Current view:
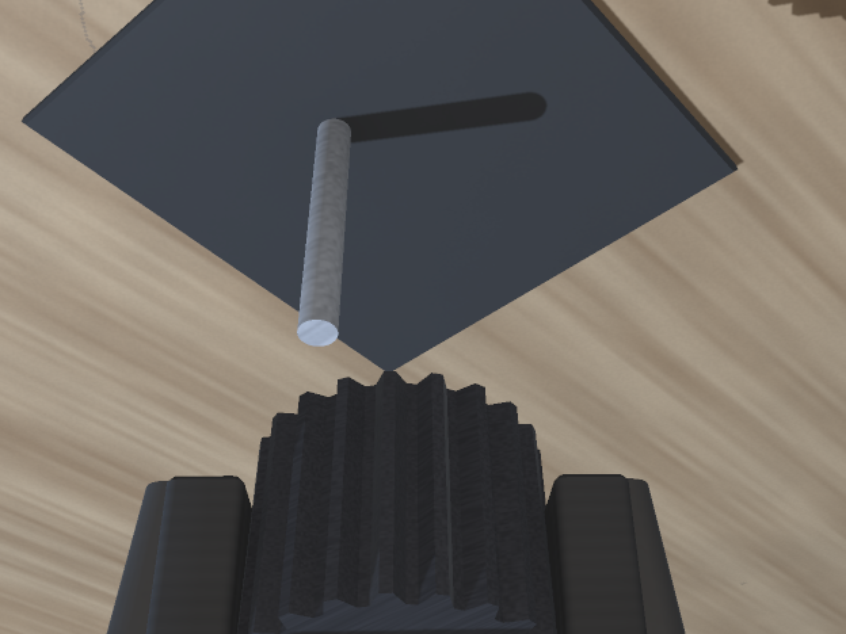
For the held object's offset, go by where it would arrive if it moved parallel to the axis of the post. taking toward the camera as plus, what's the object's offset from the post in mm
+25.2 mm
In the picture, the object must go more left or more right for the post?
More left
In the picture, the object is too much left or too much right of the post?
Too much right
